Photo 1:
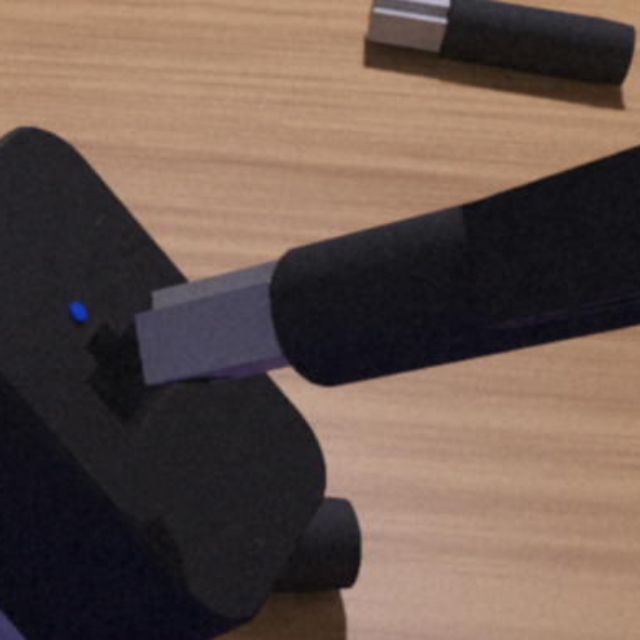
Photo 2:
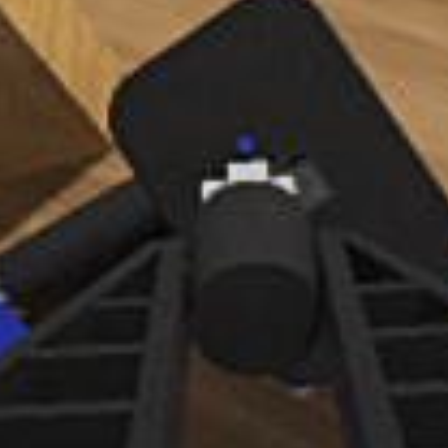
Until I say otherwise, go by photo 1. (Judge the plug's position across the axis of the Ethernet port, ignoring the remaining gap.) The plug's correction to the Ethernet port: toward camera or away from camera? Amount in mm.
Away from camera, 3.7 mm.

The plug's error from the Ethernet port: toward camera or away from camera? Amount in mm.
Toward camera, 3.7 mm.

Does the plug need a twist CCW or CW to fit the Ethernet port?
It needs a 31° twist CCW.

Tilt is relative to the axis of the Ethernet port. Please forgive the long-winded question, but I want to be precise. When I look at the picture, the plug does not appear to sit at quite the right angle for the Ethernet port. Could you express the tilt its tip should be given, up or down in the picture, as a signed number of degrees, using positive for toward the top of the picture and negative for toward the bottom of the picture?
-16°

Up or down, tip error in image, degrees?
Up 16°
